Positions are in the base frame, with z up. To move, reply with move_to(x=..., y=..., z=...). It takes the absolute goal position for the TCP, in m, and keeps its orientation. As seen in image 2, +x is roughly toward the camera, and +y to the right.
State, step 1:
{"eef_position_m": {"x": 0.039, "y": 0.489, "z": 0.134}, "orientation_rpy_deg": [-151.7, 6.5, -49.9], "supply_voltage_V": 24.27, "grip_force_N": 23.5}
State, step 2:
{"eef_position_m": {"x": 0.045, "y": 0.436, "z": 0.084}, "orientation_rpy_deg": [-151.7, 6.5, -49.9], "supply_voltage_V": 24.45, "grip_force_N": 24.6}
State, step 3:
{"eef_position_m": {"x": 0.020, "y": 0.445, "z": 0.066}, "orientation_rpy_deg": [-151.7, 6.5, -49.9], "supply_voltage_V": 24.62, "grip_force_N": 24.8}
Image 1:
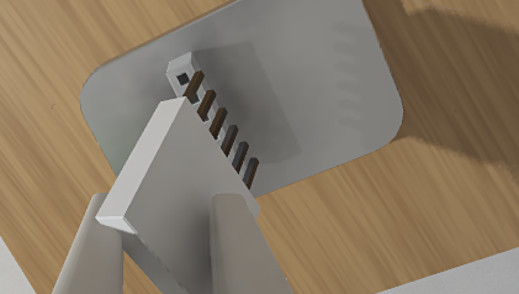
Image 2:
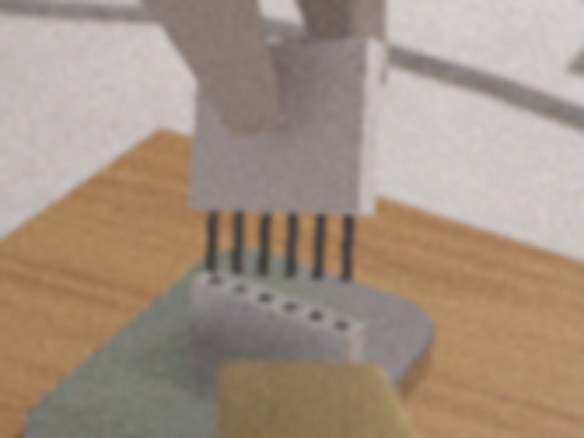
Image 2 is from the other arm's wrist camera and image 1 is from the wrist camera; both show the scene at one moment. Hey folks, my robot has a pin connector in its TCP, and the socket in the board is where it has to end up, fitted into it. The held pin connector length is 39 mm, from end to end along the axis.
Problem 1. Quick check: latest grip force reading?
24.8 N

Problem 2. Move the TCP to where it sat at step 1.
move_to(x=0.039, y=0.489, z=0.134)
